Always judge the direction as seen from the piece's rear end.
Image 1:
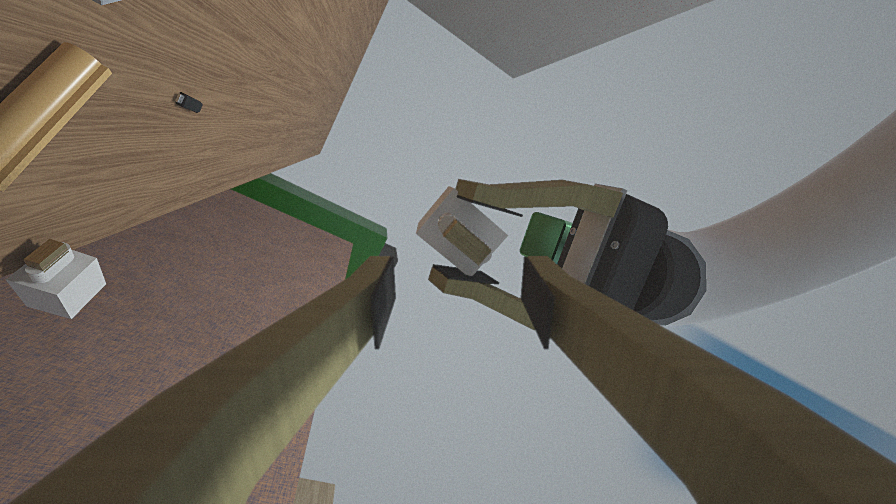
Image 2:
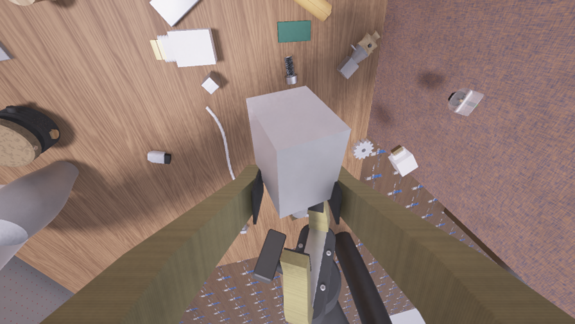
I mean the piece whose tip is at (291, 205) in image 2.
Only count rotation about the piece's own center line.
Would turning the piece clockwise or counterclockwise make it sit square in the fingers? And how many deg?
Clockwise, 23.6°
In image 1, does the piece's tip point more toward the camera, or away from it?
Toward
